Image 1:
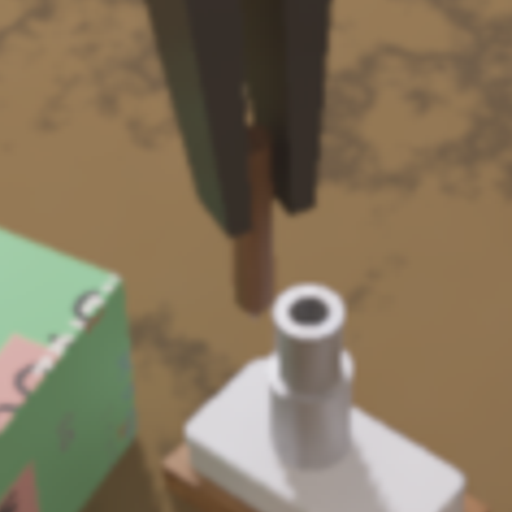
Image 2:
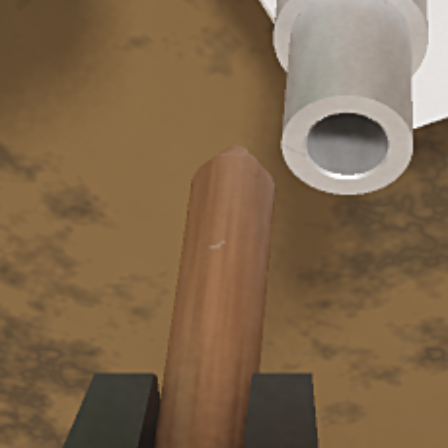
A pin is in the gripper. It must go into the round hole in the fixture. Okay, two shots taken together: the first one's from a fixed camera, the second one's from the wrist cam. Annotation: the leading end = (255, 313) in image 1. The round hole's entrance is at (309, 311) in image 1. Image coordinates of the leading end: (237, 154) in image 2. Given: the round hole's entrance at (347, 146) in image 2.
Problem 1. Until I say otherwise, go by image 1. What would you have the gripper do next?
Move the pin 11.5 mm right and 3.4 mm away from the camera. Then slide it straight in.
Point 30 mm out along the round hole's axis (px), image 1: (307, 214)
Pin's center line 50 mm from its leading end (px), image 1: (248, 145)
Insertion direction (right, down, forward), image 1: [0.05, 0.72, 0.69]
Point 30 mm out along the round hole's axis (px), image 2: (340, 353)
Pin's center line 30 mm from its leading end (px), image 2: (212, 367)
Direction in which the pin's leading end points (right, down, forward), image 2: [0.04, -0.72, 0.69]
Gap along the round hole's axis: 3.5 mm
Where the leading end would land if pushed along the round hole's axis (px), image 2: (239, 133)
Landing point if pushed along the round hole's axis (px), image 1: (255, 324)
